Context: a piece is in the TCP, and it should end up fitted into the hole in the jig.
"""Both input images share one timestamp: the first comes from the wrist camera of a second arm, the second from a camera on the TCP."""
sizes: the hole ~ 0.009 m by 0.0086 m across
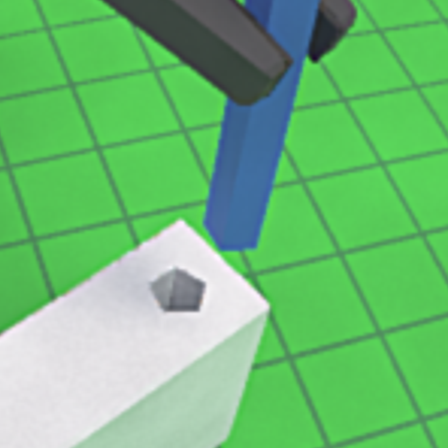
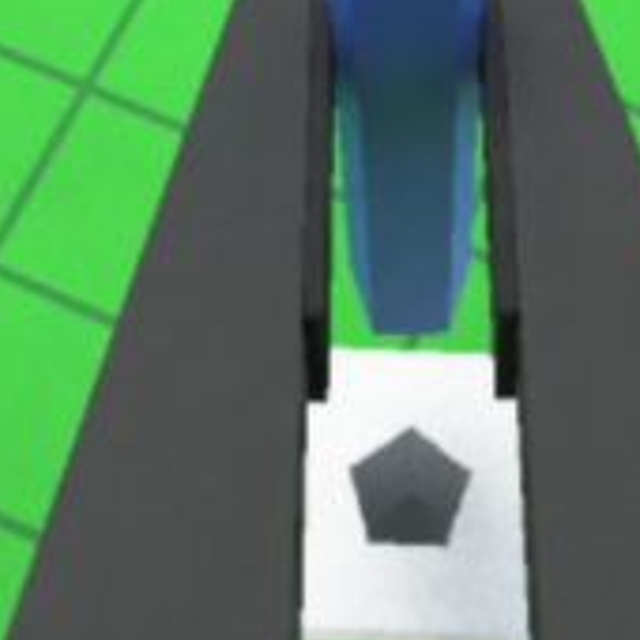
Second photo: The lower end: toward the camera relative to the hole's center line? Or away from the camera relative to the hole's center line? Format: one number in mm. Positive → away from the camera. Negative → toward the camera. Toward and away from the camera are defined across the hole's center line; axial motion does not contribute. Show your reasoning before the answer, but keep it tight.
The second photo: lower end at x=410, y=283, hole at x=409, y=490
The first photo: lower end at x=233, y=230, hole at x=178, y=290
Let g be the gap along the axis, d the offset away from the second photo's camera, and s the offset to the right in the second photo
s ≈ 0.3 mm
In the second photo it looks 13.0 mm out along the axis: 0.25 g + 0.97 d = 13.0
In the first photo it looks 9.3 mm out along the axis: 0.57 g - 0.49 d - 0.66 s = 9.3
Solving: g = 23.1 mm, d = 7.5 mm
=> 7.5
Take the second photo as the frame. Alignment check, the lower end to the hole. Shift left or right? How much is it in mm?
Left, 0.3 mm
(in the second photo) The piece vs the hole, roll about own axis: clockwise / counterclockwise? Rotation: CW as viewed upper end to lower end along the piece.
Counterclockwise
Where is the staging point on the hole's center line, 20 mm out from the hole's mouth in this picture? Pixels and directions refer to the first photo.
x=193, y=210
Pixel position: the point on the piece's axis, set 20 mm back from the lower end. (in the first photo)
x=256, y=129
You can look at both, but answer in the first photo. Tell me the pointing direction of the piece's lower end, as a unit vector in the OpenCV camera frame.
[0.02, 0.54, 0.84]
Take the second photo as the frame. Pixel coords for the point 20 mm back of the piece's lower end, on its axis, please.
x=408, y=166
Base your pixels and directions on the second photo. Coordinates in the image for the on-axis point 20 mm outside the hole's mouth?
x=407, y=411
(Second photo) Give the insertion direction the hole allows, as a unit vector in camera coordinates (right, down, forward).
[0.00, 0.52, 0.85]
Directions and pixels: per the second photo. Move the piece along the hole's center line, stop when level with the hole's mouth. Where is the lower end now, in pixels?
x=411, y=389
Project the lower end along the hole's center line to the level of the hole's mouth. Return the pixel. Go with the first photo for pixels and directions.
x=211, y=322
